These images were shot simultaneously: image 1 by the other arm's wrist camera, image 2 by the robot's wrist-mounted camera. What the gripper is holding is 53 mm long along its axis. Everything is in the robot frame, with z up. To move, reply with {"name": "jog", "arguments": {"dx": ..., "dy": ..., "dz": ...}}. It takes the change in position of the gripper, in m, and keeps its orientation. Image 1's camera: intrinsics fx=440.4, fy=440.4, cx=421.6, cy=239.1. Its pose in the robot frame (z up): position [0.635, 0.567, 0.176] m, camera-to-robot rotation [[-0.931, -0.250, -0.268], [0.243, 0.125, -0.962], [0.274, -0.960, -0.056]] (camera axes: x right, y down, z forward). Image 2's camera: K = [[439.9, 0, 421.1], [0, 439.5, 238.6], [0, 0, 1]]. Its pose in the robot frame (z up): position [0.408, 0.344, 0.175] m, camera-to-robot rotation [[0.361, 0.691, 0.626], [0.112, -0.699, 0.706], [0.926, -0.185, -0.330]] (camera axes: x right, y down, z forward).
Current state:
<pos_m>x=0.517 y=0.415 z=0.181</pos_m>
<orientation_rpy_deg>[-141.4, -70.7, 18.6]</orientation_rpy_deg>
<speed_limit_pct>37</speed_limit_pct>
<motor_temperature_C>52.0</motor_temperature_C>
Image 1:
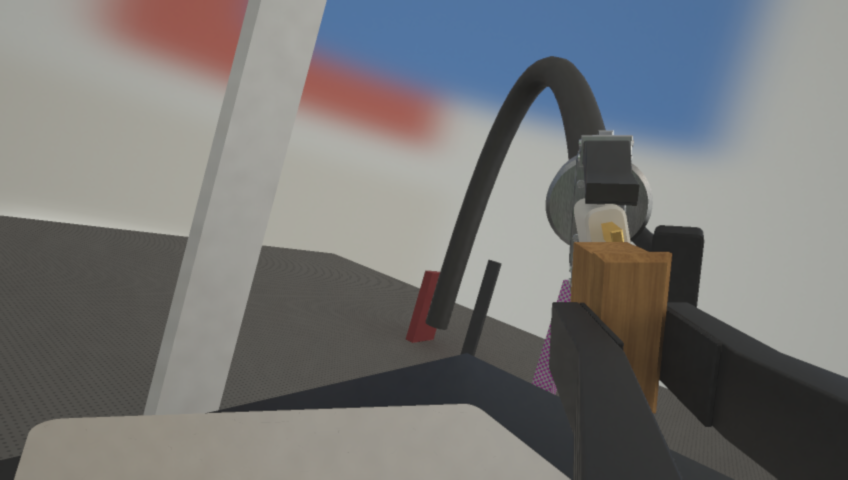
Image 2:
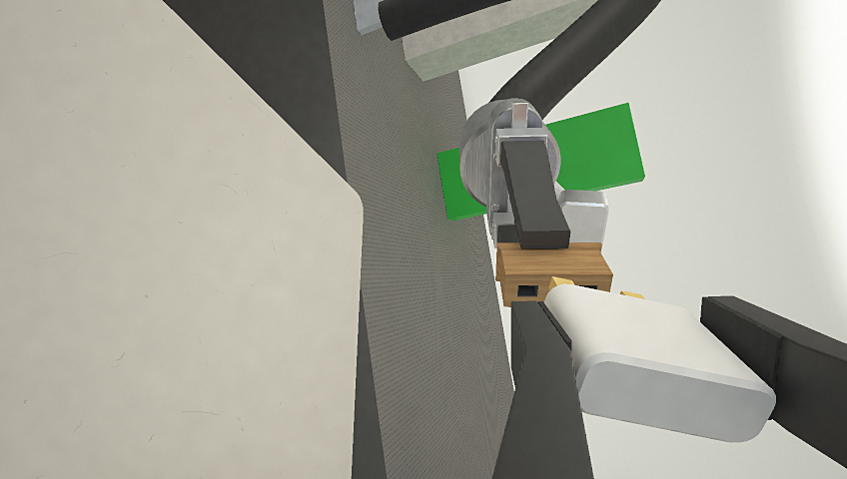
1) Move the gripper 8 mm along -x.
{"name": "jog", "arguments": {"dx": -0.008, "dy": 0.000, "dz": 0.000}}
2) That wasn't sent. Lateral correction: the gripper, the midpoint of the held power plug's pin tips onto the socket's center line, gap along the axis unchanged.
{"name": "jog", "arguments": {"dx": 0.015, "dy": -0.005, "dz": -0.010}}
